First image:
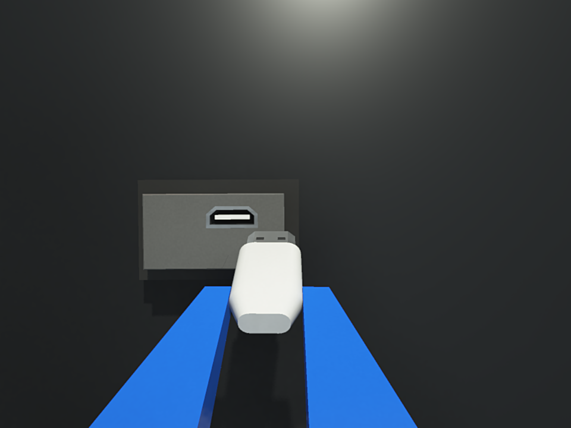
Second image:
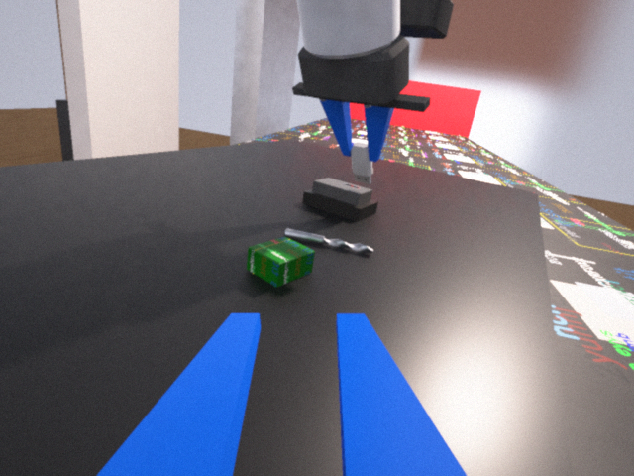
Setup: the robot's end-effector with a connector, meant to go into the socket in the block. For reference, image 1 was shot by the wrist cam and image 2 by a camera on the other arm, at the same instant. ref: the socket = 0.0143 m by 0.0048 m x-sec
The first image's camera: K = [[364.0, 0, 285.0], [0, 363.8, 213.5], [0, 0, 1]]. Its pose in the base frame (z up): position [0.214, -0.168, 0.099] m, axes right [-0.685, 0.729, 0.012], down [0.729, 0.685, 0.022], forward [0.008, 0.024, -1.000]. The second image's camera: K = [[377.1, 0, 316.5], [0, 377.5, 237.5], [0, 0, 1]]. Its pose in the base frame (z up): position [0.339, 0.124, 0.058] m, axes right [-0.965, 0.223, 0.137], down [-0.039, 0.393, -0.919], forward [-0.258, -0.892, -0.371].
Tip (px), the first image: [271, 237]
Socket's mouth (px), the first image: [231, 217]
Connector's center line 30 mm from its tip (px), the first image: [265, 307]
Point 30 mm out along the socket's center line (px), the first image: [214, 221]
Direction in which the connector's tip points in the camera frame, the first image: [0.01, -0.48, 0.88]
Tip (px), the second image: [363, 181]
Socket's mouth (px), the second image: [351, 186]
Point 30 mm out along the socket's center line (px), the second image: [357, 151]
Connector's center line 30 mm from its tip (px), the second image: [360, 149]
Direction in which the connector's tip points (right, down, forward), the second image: [0.15, 0.71, 0.69]
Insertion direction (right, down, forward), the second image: [-0.14, 0.92, 0.37]
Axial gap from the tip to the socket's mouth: 0.008 m
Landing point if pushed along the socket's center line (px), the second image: [361, 191]
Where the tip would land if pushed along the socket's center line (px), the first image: [272, 235]
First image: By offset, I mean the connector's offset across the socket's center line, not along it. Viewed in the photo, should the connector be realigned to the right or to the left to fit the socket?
Left
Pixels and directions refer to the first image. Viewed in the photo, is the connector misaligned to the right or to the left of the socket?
Right
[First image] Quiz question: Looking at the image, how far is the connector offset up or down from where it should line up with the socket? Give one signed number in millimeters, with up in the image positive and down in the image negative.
-6 mm
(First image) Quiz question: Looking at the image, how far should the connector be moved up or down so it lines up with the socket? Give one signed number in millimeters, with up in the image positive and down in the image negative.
+6 mm
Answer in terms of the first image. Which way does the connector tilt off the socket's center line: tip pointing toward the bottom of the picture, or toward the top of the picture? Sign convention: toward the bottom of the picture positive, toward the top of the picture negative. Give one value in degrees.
-27.4
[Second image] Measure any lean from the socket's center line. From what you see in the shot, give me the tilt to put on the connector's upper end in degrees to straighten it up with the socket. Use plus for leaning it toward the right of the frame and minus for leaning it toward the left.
12.7°
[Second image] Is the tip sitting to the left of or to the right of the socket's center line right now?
Right
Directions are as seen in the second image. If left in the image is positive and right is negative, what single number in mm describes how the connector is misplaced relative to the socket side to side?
-9 mm
